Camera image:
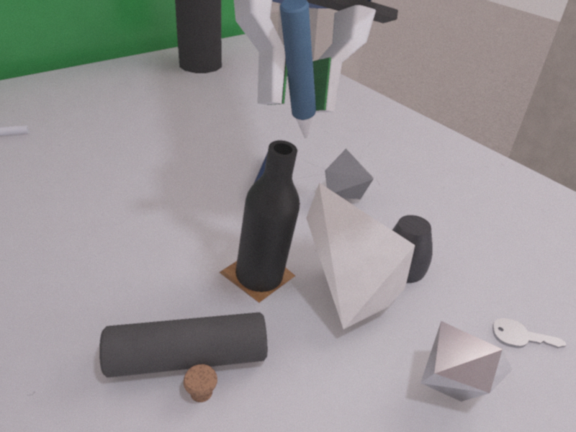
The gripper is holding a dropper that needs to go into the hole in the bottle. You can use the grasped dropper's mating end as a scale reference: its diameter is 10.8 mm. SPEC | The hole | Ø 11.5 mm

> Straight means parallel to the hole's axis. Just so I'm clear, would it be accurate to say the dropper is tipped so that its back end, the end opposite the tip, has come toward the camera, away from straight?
Yes

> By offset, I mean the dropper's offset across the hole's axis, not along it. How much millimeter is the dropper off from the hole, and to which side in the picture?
12 mm to the right

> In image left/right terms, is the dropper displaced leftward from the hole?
No

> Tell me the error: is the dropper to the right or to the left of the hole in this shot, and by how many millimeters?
To the right, 12 millimeters

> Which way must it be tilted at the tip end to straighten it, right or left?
left

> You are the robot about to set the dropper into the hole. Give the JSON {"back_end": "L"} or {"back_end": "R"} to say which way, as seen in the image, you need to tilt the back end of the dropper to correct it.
{"back_end": "R"}

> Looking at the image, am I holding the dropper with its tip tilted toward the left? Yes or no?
No
